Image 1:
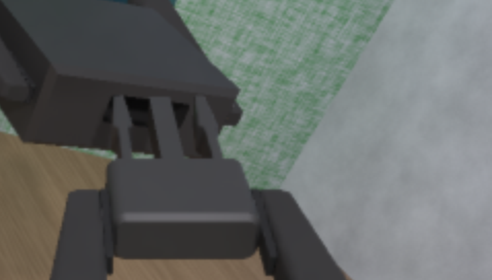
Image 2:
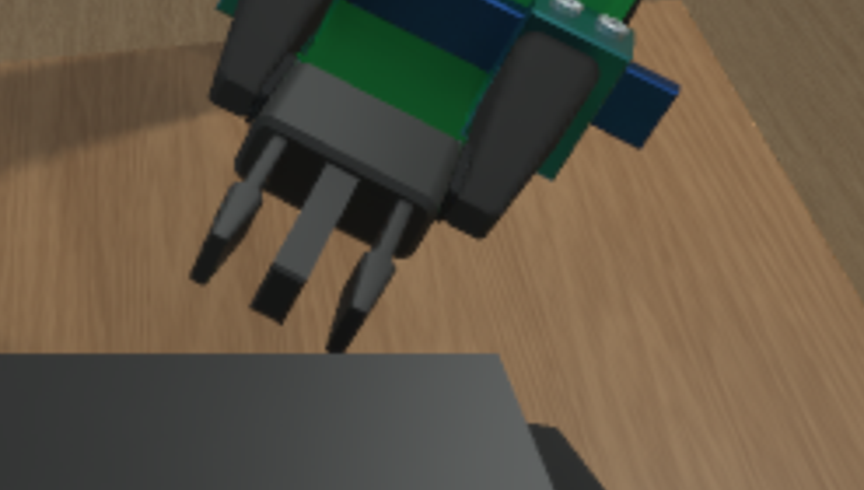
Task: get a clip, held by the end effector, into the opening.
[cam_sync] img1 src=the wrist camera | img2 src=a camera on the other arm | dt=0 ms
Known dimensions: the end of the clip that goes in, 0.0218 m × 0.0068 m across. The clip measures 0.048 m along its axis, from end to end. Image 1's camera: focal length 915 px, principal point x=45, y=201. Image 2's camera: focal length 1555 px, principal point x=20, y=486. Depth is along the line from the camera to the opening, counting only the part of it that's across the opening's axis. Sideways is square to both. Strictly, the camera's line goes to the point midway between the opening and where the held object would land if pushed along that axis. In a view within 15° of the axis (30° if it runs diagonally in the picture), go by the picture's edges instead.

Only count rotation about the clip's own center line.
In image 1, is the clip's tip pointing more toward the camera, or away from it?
away
